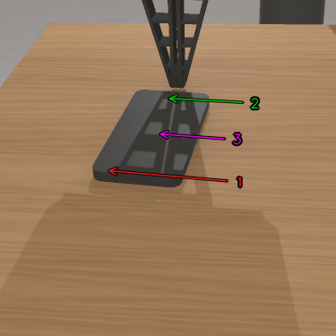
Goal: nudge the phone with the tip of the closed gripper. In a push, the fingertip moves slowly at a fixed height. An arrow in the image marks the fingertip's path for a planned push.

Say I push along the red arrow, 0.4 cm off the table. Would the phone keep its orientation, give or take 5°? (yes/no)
no

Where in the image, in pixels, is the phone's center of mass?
(156, 133)

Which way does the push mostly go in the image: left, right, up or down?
left

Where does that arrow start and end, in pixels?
From (227, 180) to (109, 170)
